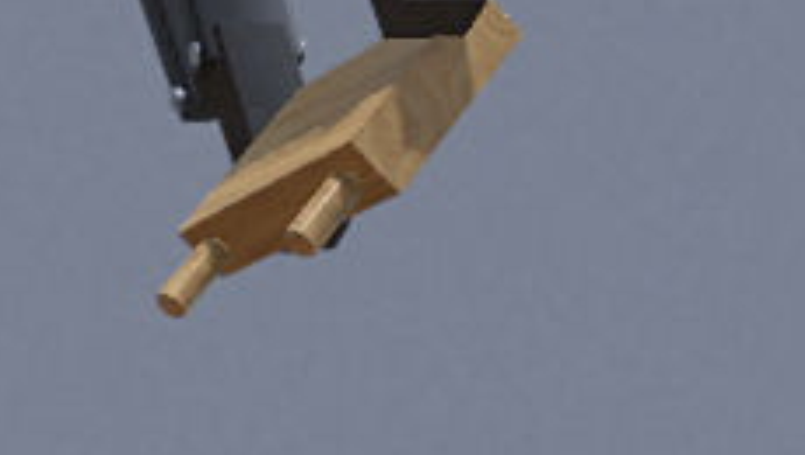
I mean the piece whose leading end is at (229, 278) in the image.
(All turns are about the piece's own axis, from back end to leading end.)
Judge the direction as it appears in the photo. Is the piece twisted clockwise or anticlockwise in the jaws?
Clockwise
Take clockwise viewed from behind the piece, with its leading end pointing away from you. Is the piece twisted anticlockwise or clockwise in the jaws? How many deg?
19 deg anticlockwise
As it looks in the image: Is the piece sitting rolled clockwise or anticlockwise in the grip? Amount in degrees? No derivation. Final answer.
19 deg clockwise
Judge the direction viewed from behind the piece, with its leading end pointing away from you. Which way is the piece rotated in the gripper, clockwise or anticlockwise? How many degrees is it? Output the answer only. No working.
19 deg anticlockwise
